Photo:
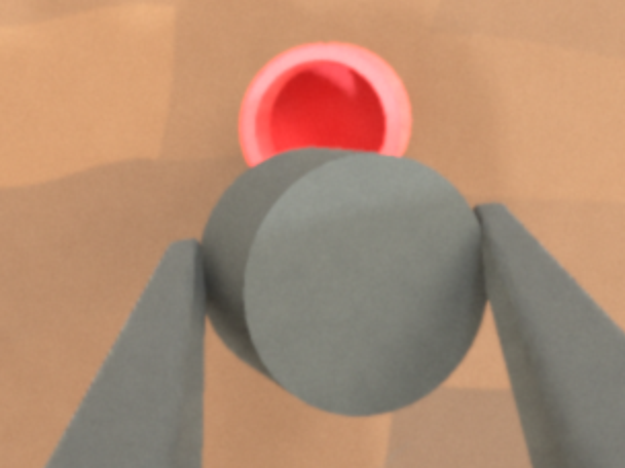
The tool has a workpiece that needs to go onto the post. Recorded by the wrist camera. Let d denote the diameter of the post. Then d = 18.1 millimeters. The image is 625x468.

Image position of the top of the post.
(320, 127)
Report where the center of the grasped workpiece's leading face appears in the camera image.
(310, 265)
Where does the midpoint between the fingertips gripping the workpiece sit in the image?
(337, 242)
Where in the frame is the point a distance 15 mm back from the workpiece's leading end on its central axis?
(369, 287)
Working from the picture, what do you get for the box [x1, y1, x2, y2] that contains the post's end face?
[240, 44, 401, 207]
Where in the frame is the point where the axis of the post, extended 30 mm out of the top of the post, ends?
(301, 135)
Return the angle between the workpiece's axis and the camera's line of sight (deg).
21.7°
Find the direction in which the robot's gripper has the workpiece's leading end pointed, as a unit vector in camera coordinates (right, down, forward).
[-0.32, -0.19, 0.93]
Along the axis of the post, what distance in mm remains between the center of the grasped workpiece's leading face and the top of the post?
Unclear when looking along the axis: probably 8 to 22 mm. A look from the side would help.
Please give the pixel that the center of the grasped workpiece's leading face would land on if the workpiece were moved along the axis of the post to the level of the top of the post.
(320, 243)
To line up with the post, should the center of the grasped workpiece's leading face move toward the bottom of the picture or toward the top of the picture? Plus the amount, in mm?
up, 13.0 mm
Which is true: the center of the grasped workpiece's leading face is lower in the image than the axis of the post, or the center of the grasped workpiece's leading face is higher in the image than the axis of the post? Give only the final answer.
lower
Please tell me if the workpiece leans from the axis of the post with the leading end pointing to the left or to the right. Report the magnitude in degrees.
left, 24.0°
